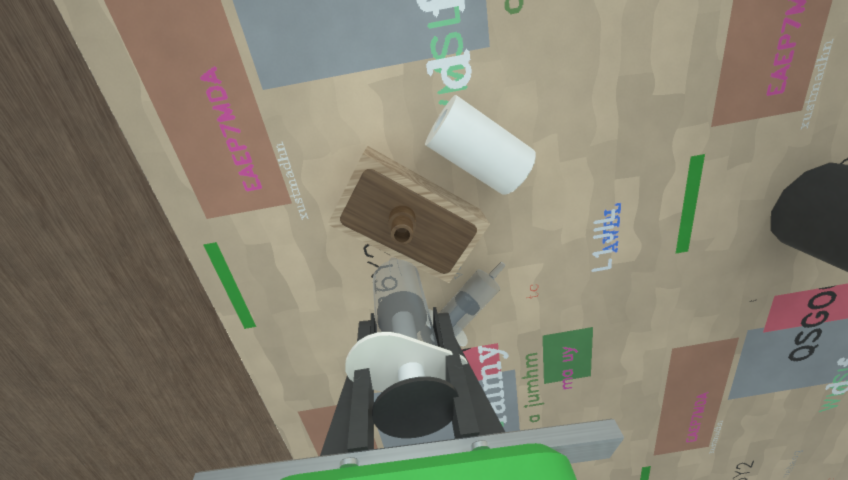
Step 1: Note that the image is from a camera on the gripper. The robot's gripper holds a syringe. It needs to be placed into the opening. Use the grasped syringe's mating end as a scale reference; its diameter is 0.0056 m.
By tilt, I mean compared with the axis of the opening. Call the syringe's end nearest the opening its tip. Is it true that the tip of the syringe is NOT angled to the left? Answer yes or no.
no

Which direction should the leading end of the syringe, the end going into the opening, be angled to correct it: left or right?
right

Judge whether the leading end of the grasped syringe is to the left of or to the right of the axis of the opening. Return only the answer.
Left

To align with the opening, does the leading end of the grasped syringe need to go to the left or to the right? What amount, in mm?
4.2 mm right

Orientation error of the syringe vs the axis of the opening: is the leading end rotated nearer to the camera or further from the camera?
Nearer

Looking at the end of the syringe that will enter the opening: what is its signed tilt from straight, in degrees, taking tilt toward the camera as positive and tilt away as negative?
4.2°

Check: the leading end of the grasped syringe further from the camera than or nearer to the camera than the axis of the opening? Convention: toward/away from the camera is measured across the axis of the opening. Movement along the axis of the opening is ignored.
Further

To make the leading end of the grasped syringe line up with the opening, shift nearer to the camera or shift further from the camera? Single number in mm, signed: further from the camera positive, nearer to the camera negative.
-8.5

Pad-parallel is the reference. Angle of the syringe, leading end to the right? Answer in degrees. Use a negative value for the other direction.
-3.2

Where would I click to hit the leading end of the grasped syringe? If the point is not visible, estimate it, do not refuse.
[393, 260]

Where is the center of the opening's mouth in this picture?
[402, 235]

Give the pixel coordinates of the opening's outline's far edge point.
[401, 242]

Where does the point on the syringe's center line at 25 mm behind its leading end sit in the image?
[397, 289]

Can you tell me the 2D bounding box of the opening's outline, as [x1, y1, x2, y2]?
[394, 227, 409, 242]

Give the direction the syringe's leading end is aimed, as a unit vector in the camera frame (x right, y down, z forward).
[-0.16, -0.48, 0.86]

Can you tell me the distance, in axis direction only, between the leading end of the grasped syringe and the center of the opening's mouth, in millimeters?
15.1

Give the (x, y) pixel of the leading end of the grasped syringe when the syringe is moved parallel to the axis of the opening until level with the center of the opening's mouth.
[394, 248]
